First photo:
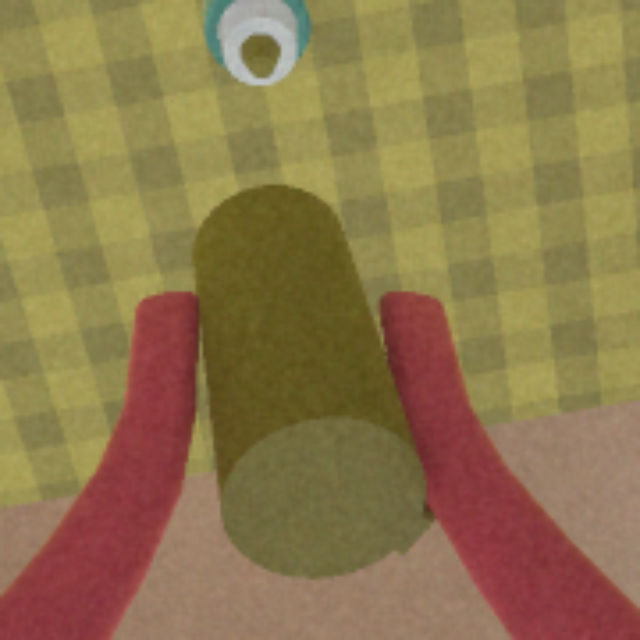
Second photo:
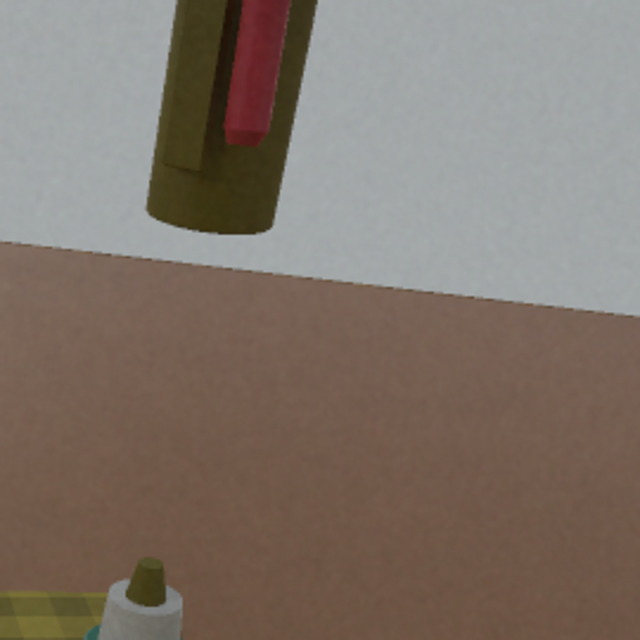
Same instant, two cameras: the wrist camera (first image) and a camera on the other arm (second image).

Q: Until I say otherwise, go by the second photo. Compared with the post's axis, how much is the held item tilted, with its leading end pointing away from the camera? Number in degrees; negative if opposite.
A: 4

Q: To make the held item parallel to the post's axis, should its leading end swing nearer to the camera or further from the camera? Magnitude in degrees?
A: Nearer, 4 degrees

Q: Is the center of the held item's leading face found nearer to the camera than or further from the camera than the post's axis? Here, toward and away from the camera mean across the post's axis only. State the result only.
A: Further

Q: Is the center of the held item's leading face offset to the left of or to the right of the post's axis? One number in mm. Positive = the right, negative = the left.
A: 0
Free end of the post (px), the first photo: (261, 67)
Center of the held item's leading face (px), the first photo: (269, 251)
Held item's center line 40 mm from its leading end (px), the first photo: (323, 495)
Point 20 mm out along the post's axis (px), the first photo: (267, 123)
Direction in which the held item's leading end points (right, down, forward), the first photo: [-0.09, -0.40, 0.91]
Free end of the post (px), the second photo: (151, 563)
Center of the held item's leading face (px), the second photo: (208, 218)
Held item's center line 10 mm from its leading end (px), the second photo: (220, 147)
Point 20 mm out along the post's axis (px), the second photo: (169, 447)
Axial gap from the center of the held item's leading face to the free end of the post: 55 mm
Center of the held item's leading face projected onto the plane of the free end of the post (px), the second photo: (154, 559)
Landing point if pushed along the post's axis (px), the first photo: (252, 63)
